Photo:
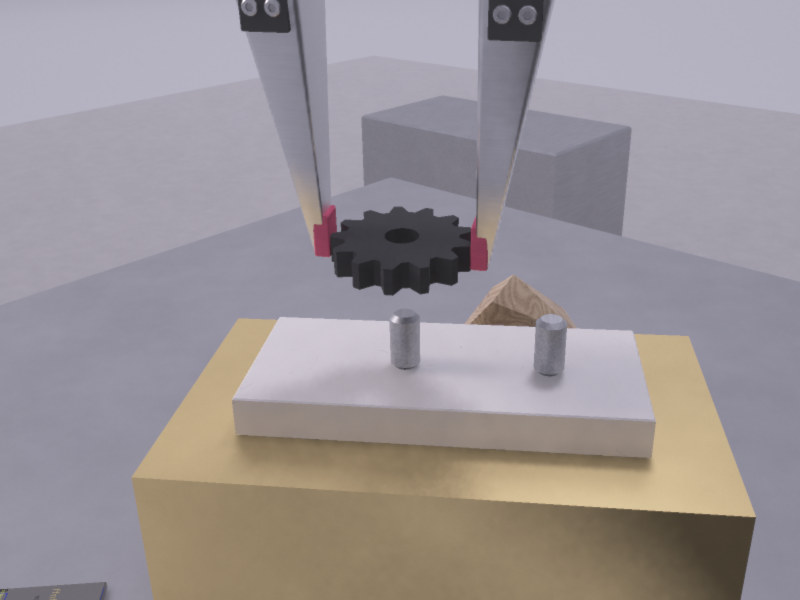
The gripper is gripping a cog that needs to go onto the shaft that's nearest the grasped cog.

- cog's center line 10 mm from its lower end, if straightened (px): [401, 237]
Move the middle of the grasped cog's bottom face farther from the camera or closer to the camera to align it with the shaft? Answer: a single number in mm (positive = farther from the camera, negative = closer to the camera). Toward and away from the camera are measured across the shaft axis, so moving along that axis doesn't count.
4.3
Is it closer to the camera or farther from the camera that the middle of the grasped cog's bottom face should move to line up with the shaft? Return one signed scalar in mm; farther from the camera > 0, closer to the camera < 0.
4.3
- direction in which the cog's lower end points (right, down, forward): [0.02, 0.86, 0.50]
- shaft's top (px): [404, 313]
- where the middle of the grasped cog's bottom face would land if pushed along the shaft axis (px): [403, 317]
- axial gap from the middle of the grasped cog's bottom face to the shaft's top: 25.1 mm
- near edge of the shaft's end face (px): [404, 317]
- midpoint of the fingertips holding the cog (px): [402, 257]
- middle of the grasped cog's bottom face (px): [402, 260]
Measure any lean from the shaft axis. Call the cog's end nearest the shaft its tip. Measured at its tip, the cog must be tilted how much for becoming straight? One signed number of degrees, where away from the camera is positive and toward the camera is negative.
-5.4°
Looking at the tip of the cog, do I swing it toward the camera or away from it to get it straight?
Toward
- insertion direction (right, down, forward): [0.02, 0.91, 0.42]
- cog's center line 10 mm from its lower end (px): [401, 238]
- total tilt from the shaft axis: 5.4 degrees
